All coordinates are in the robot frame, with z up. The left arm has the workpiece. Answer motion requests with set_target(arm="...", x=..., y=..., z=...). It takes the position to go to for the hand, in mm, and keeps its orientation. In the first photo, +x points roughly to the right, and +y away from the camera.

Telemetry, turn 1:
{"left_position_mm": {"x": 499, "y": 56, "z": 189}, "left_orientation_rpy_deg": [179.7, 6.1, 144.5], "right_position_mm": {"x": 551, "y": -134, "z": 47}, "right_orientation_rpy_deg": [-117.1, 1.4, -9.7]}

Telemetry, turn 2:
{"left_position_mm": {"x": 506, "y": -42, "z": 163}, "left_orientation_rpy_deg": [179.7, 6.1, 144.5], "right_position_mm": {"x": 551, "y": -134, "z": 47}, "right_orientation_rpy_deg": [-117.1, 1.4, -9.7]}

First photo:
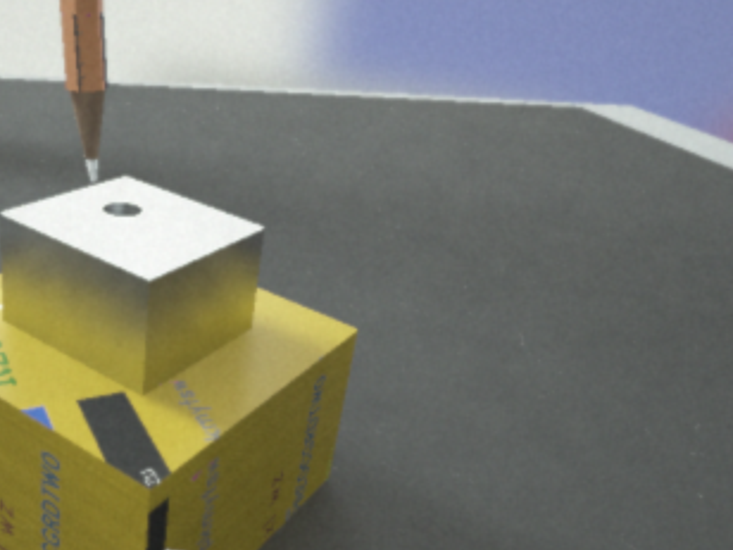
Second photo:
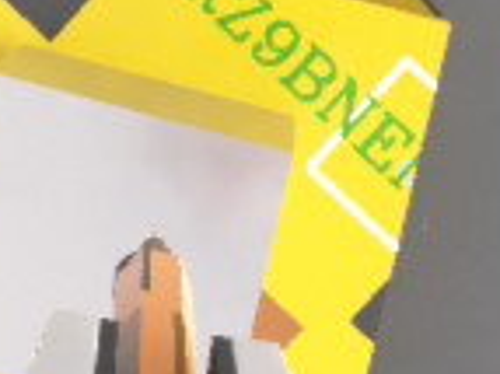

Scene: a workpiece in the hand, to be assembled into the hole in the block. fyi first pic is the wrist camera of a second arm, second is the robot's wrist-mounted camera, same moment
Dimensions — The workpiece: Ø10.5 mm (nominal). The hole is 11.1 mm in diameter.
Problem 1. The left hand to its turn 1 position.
set_target(arm="left", x=499, y=56, z=189)
